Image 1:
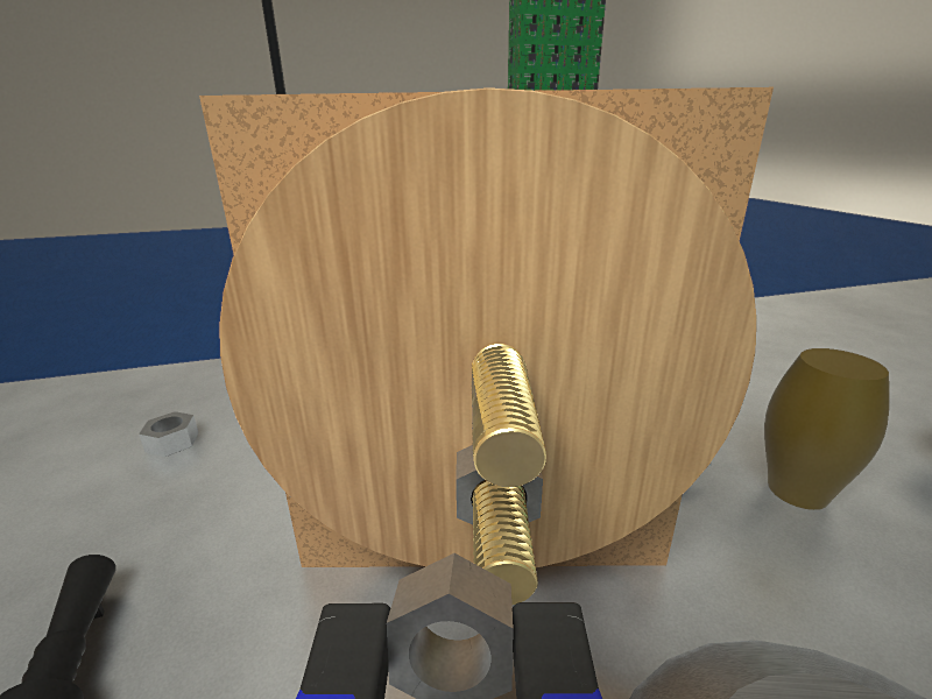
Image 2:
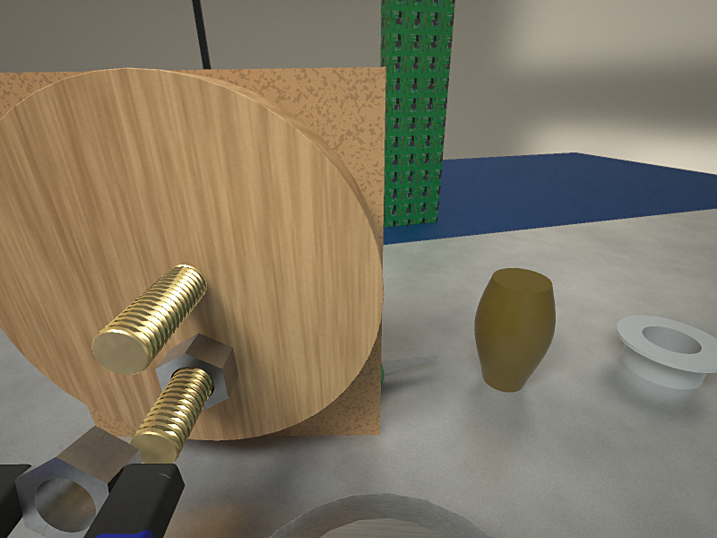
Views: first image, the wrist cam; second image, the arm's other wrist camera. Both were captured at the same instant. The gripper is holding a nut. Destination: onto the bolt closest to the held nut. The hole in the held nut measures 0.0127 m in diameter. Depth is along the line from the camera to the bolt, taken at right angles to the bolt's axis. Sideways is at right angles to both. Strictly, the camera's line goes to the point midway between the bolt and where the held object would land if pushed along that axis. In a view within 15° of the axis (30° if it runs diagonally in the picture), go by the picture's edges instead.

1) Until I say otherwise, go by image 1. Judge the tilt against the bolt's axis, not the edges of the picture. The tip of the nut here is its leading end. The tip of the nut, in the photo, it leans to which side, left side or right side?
right
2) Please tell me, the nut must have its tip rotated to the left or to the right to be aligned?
To the left.
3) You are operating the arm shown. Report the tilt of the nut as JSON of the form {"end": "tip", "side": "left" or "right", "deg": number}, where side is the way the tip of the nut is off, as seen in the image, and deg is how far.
{"end": "tip", "side": "right", "deg": 2.8}
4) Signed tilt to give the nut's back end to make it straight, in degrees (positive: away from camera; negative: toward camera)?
+13.3°
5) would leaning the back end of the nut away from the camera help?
yes
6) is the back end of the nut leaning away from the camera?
no
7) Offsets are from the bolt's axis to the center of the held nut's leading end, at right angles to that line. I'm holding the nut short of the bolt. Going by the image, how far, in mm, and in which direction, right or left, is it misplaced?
9.2 mm, left
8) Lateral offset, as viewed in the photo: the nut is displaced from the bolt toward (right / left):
Left
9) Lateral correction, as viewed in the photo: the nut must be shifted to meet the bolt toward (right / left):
Right
